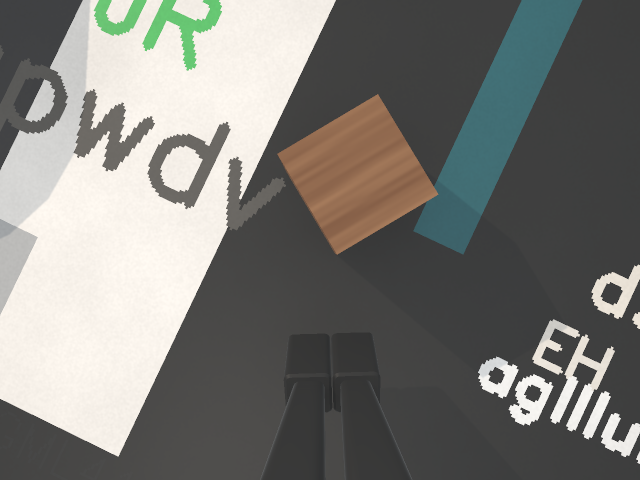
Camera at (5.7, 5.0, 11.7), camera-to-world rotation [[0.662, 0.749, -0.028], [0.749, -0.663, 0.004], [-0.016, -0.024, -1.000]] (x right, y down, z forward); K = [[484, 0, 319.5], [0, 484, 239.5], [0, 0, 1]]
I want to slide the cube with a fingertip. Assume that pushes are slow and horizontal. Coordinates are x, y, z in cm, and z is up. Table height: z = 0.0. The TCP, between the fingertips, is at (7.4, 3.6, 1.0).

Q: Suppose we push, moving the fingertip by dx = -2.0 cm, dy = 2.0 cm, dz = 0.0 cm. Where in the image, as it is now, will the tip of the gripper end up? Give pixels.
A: (337, 223)

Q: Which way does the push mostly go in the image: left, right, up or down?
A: up

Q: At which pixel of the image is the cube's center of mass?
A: (354, 182)

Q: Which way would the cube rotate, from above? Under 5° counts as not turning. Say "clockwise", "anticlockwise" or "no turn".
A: clockwise
